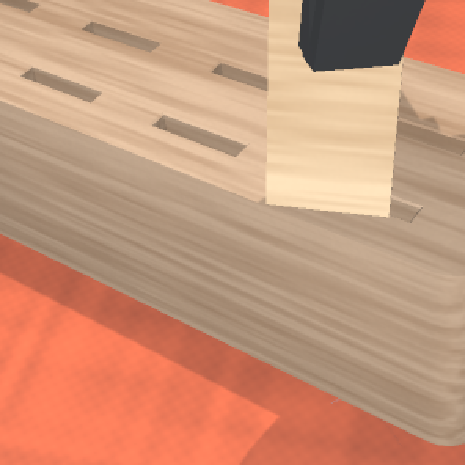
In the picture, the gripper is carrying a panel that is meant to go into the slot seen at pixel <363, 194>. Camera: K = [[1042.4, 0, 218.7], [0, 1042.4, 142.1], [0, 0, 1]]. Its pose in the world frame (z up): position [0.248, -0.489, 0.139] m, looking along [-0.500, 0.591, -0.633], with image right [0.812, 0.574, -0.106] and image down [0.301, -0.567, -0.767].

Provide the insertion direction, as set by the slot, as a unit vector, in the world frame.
[0.00, 0.00, -1.00]

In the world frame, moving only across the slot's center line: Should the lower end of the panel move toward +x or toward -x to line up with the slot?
-x

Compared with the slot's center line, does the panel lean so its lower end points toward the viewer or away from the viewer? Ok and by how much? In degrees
8 degrees toward

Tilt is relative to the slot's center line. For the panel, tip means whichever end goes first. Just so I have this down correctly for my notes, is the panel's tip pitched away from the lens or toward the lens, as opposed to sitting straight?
Toward

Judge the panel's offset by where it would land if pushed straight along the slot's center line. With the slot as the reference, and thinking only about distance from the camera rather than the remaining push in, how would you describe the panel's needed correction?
Further from the camera

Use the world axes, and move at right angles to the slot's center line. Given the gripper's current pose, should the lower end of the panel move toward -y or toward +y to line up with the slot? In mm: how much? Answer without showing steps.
11.2 mm +y

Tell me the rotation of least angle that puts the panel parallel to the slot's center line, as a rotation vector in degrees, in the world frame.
[9, 0, 0]

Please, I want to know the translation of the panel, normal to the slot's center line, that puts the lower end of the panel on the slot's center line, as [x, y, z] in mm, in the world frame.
[-1.2, 11.2, 0.0]

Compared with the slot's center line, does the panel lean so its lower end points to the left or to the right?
left

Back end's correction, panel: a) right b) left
b

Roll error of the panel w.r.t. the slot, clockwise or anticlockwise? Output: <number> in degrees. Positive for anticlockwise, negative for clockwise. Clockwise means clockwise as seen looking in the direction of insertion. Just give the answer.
24

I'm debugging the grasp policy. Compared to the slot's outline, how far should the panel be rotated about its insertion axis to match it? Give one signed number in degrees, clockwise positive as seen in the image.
24°

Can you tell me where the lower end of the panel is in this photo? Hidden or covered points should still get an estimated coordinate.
[328, 205]

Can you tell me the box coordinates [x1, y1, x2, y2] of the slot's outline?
[308, 170, 420, 220]

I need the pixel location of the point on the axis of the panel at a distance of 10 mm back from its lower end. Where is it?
[331, 140]

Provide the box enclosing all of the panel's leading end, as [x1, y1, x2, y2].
[266, 193, 390, 218]

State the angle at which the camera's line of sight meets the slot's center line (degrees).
47

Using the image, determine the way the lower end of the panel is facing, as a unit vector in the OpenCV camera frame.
[0.01, 0.85, 0.53]

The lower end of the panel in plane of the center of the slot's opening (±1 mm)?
no

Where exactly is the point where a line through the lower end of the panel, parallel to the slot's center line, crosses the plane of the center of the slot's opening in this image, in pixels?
[330, 247]

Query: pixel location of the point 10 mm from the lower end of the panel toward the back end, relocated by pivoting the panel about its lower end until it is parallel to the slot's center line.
[324, 147]
